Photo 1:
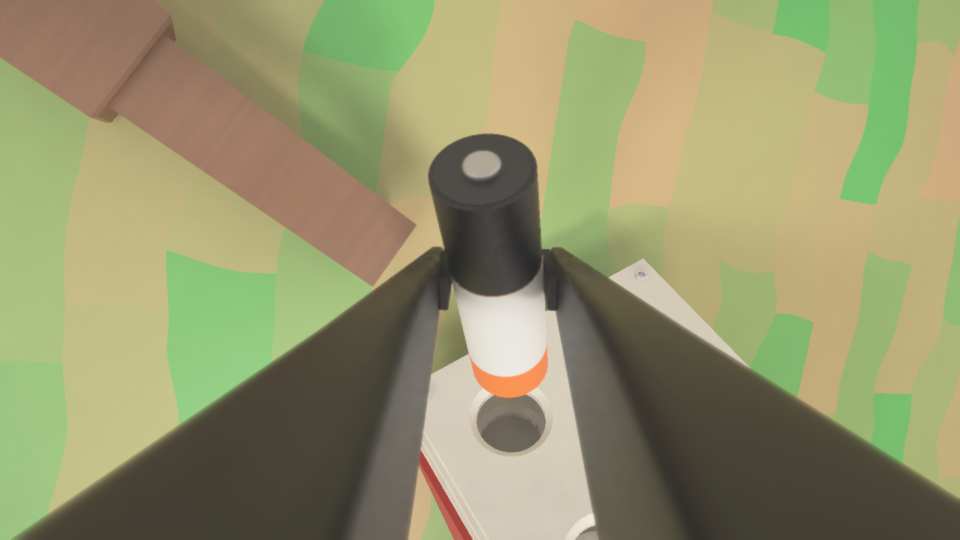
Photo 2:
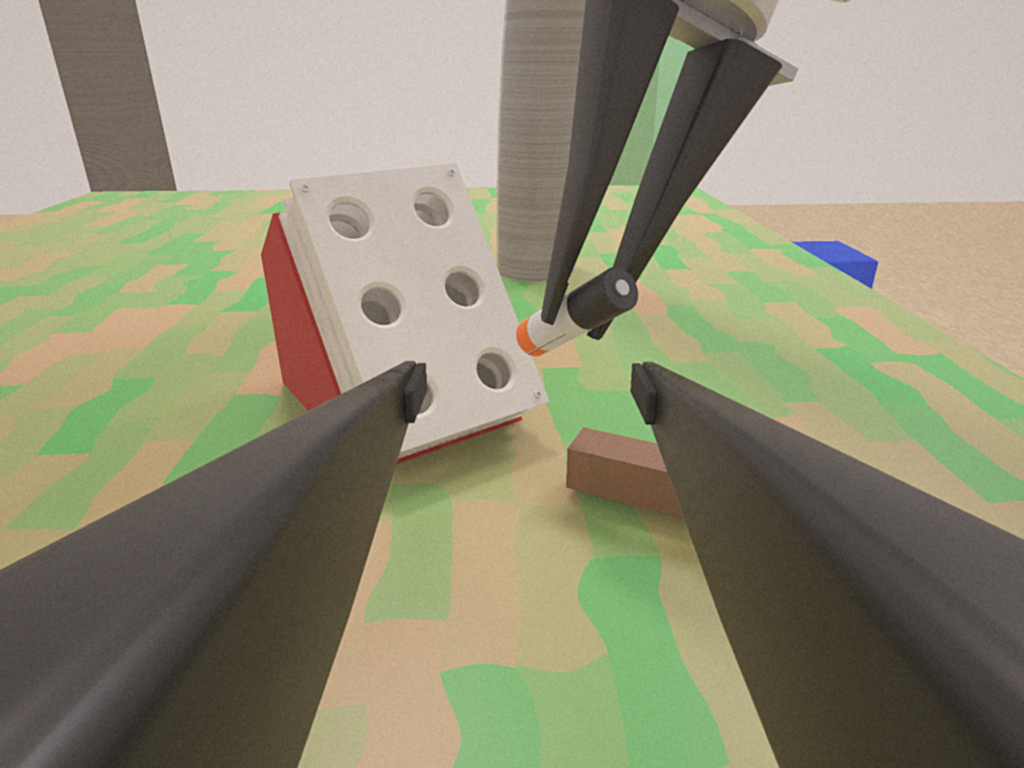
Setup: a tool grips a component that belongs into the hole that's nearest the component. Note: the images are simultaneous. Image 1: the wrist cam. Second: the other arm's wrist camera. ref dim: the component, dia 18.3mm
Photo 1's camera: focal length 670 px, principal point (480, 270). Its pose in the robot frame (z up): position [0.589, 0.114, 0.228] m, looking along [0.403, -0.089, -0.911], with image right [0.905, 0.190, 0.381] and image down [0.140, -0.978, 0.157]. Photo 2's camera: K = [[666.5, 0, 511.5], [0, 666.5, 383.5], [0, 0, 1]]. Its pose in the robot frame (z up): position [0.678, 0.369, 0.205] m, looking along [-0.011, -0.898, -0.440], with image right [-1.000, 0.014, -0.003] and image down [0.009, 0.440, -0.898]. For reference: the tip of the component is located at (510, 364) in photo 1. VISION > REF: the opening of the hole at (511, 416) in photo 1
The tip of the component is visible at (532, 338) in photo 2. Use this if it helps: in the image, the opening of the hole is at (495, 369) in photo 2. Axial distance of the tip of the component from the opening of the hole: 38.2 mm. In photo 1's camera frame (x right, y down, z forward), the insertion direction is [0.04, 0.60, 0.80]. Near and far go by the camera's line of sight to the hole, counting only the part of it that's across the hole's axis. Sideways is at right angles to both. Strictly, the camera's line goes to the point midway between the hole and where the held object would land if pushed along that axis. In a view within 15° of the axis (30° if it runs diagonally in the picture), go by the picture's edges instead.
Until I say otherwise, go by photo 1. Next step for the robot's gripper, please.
Tilt the component's rear end 4 degrees right, pivoting on its tip. Move the component 4 mm to the far side. Then guide it straight in.
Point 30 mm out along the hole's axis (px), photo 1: (510, 366)
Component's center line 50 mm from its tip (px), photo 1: (490, 228)
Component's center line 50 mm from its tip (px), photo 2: (597, 301)
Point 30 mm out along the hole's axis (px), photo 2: (522, 351)
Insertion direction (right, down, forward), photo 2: [-0.45, 0.27, 0.85]
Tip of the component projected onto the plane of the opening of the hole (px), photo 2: (497, 362)
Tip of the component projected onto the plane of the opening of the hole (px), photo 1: (510, 428)
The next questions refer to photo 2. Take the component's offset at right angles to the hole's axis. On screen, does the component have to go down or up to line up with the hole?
Down
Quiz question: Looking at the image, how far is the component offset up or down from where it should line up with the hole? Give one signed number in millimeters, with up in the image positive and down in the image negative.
+3 mm
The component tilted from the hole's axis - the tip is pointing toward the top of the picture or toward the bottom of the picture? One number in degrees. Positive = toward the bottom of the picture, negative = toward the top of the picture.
-3
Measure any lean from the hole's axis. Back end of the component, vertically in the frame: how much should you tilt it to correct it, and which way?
3°, up
